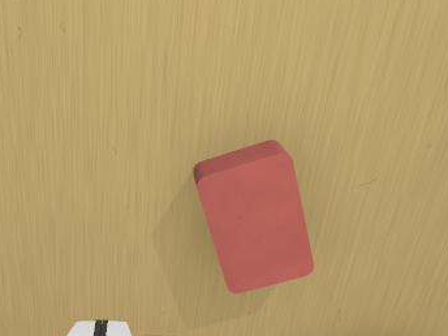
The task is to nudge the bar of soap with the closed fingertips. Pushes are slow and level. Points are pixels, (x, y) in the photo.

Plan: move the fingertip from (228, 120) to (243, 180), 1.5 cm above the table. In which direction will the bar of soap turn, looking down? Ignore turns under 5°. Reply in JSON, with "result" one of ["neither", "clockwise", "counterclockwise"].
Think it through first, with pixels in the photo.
In the photo, it goes mostly down.
The center of mass is at (253, 219).
The push's line passes through the center of mass.
Pushing down, through the center of mass, slides it with almost no turn.
Answer: {"result": "neither"}
